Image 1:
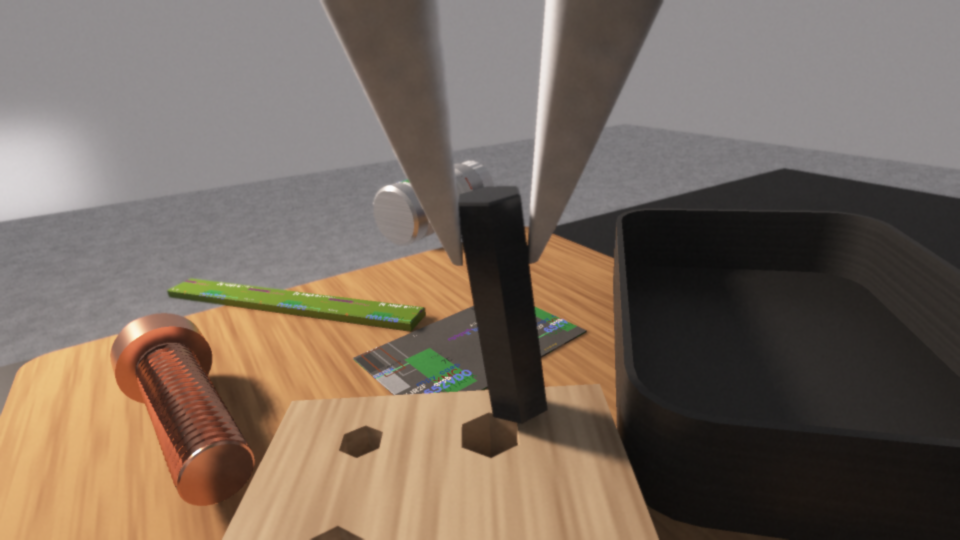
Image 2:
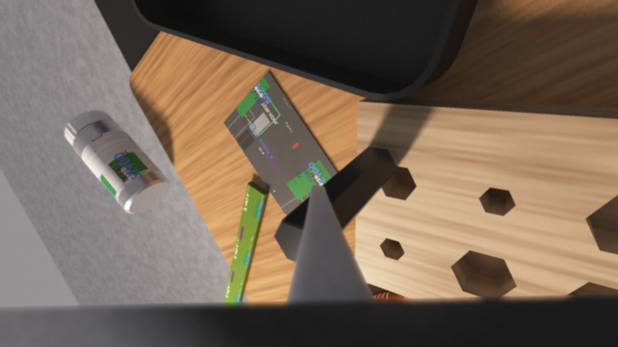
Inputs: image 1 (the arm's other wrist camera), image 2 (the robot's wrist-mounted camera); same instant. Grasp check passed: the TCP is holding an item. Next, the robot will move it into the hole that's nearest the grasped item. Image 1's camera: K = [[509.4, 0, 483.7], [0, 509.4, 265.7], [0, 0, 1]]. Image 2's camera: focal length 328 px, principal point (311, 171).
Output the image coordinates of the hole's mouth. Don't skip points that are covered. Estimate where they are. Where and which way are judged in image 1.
(489, 433)

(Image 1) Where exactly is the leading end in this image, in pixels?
(519, 405)

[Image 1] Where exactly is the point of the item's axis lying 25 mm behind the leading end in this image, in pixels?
(507, 328)

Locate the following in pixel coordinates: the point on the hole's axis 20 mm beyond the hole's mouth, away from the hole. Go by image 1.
(486, 373)

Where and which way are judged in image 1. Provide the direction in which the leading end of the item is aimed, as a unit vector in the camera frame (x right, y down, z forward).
[0.15, 0.92, 0.37]

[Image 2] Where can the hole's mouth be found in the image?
(396, 182)

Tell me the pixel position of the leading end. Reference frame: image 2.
(378, 163)

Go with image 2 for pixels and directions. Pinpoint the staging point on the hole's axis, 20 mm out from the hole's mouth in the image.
(379, 200)

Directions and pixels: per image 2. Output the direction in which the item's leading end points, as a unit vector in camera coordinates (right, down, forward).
[0.55, -0.41, 0.72]

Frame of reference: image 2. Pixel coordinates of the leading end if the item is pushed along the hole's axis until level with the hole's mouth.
(380, 161)

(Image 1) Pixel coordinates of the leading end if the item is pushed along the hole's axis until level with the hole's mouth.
(519, 413)

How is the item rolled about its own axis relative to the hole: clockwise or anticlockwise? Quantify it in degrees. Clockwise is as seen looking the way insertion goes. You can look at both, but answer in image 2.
1° clockwise

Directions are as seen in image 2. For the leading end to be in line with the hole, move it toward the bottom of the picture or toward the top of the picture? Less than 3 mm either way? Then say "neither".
Down

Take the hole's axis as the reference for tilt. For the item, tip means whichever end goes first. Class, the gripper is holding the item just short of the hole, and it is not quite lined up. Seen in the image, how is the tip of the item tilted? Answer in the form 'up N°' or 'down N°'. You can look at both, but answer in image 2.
up 6°

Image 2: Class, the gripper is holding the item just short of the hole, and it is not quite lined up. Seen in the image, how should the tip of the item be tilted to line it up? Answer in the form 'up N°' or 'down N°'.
down 6°

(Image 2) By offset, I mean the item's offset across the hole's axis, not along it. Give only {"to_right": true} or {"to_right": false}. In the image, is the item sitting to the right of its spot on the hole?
{"to_right": false}

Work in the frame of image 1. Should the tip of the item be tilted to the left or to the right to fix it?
The tip should be tilted to the left.

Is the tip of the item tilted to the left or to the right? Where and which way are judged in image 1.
The tip is tilted to the right.

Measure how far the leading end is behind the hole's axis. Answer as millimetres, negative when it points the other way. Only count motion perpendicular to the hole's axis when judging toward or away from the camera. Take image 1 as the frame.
8

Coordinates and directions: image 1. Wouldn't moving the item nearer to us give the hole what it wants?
Yes
